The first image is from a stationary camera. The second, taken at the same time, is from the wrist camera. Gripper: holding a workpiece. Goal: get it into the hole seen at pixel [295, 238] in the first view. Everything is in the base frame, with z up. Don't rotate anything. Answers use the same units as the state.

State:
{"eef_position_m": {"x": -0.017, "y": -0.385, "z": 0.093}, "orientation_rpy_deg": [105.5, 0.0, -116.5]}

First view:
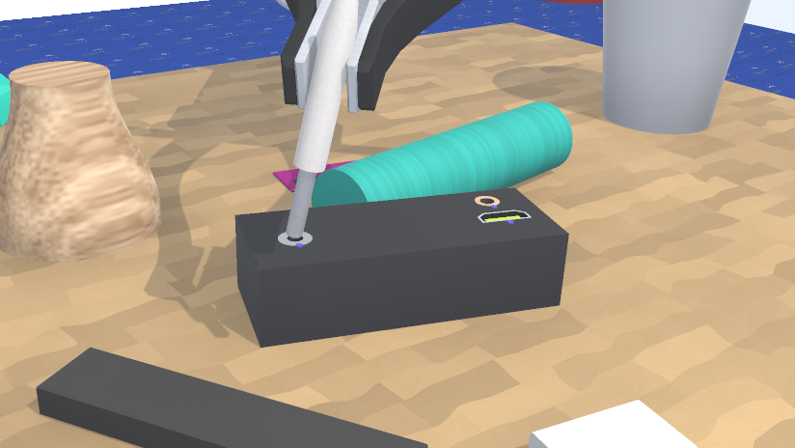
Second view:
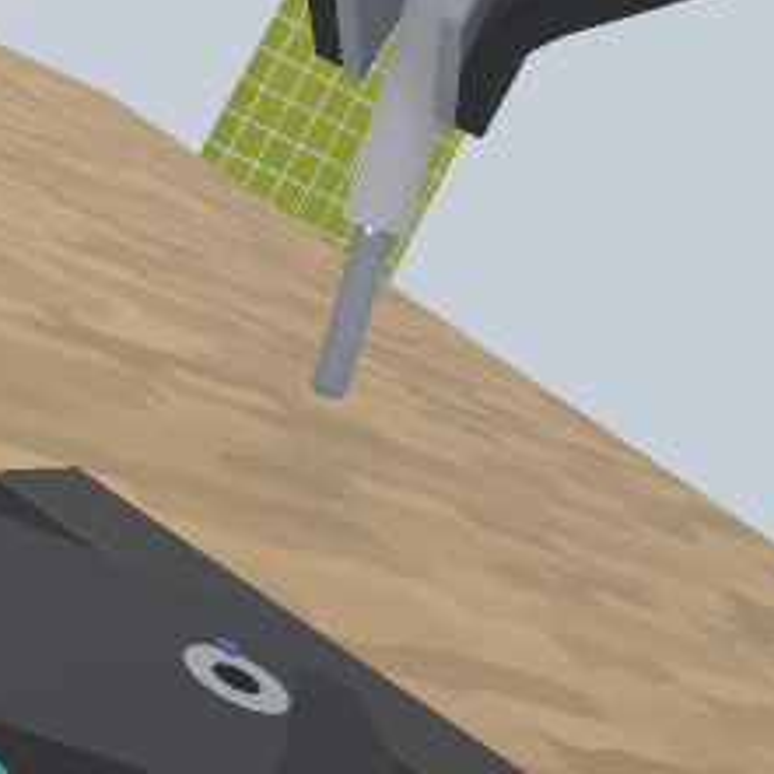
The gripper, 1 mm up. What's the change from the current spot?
{"x": 0.000, "y": 0.000, "z": 0.001}
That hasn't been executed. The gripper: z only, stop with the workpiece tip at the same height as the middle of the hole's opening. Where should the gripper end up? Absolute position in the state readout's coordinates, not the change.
{"x": -0.017, "y": -0.385, "z": 0.076}
